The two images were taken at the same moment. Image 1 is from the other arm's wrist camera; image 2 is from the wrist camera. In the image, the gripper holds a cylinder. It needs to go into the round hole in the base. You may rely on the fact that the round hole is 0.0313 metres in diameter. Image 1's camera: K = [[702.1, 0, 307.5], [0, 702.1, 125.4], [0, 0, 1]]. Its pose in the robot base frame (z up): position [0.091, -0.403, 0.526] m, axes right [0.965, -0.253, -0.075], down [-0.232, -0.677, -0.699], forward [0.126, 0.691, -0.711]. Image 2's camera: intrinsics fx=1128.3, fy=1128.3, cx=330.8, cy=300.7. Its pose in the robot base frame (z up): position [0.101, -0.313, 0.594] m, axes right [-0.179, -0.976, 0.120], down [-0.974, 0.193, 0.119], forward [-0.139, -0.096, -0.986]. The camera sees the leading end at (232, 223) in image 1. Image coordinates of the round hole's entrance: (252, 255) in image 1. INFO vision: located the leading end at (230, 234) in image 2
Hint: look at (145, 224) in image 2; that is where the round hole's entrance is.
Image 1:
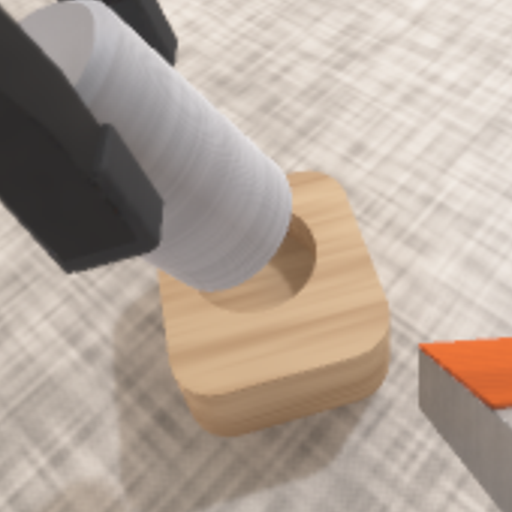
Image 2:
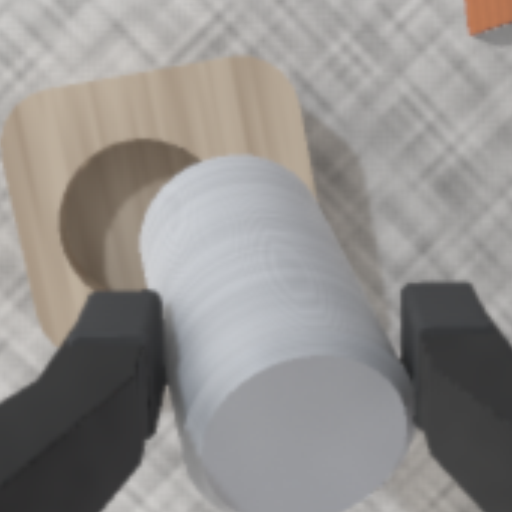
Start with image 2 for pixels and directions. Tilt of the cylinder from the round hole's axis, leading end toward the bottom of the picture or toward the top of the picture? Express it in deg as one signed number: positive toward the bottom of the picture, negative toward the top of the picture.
-24
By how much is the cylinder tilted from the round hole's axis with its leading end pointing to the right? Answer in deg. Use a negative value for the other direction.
-7
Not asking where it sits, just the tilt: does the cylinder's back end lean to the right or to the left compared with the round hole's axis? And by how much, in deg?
7° right
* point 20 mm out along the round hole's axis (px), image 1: (241, 205)
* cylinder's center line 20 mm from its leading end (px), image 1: (171, 178)
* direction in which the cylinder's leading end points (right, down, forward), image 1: [0.46, 0.50, 0.74]
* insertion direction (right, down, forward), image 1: [0.07, 0.70, 0.71]
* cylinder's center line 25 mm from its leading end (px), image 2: (260, 316)
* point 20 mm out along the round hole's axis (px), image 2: (140, 230)
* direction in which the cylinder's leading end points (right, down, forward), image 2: [-0.24, -0.50, 0.83]
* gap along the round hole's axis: 32.7 mm
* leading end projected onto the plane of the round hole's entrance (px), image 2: (225, 223)
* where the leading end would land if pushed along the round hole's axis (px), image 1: (254, 309)
